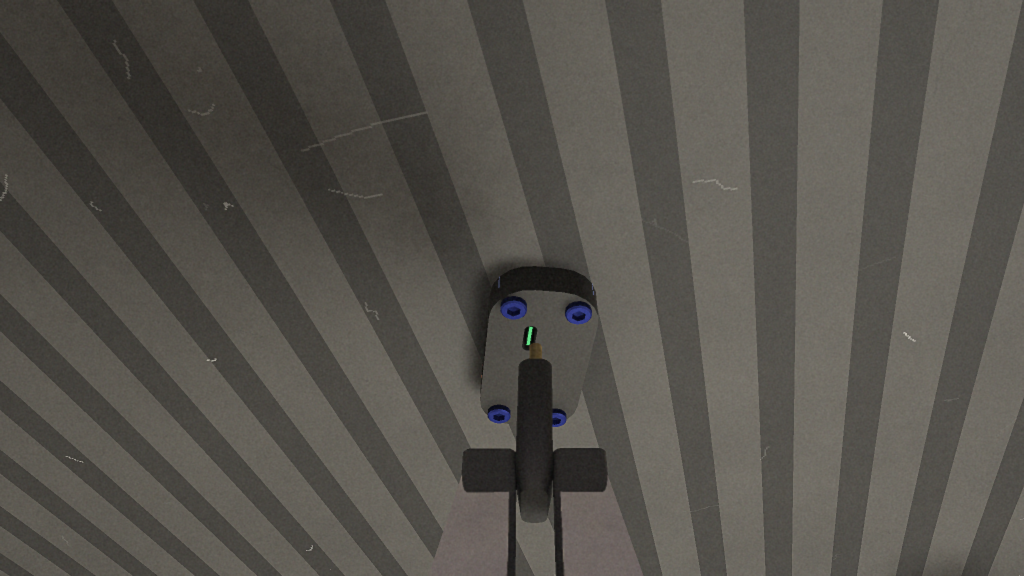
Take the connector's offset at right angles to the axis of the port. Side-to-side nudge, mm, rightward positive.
-1.3 mm

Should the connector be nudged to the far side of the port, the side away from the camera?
Yes

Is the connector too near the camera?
Yes

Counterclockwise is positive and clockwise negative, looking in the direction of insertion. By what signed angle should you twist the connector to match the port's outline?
-7°
